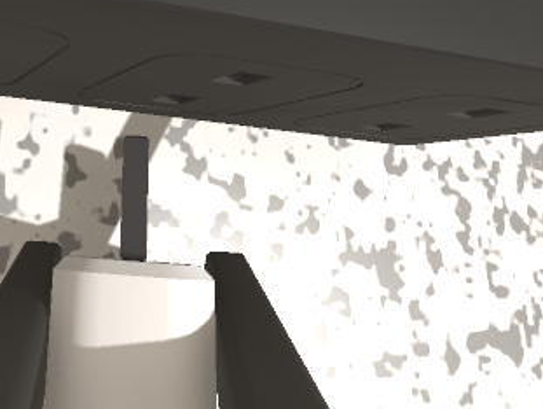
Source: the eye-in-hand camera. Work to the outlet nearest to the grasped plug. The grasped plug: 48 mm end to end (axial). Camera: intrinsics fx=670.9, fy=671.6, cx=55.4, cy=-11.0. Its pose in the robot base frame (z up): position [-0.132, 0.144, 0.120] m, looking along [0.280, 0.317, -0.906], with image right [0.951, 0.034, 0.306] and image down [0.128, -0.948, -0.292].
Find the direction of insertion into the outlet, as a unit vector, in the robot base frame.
[0.04, 1.00, 0.00]

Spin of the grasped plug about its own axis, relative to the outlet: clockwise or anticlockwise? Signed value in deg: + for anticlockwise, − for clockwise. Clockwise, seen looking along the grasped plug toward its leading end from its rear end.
+24

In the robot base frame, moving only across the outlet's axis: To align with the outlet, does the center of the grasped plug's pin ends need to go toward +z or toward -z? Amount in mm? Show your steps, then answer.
Move to the right ≈ 11.9 mm, along [0.89, -0.03, 0.45]
Move away from the viewer ≈ -6.3 mm, along [0.45, -0.02, -0.89]
z: 11.9 × 0.45 + -6.3 × -0.89 = 11.0 mm
=> 11.0 mm +z

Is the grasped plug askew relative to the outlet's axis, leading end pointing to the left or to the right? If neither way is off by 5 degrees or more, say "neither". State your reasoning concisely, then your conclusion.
Leading end at [135, 148]
30 mm back along its center line: [131, 336]
If it were straight, that would be at [130, 335]
The difference has a component of 1.0 px to the right
At about 6.2 px/mm, that's 1.0 / 6.2 = 0.2 mm
Its rear end leans asin(0.2 / 30) = 0° that way
=> neither

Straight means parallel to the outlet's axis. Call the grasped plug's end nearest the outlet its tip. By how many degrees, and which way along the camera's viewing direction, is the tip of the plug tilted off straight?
2° away from the camera

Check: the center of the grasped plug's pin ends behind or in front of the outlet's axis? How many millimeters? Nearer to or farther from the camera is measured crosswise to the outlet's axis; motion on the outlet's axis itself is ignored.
6.3 mm behind

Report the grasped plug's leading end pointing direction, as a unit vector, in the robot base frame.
[0.05, 1.00, -0.03]

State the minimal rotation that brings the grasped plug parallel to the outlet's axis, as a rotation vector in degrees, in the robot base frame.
[2, 0, 1]

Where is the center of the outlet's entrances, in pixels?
[205, 90]

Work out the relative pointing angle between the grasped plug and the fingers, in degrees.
56

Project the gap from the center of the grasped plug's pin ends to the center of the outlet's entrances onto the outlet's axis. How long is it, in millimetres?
9.6 mm

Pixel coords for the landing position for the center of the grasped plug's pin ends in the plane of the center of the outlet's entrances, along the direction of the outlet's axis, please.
[137, 94]

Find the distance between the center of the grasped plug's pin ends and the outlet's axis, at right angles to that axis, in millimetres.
13.5
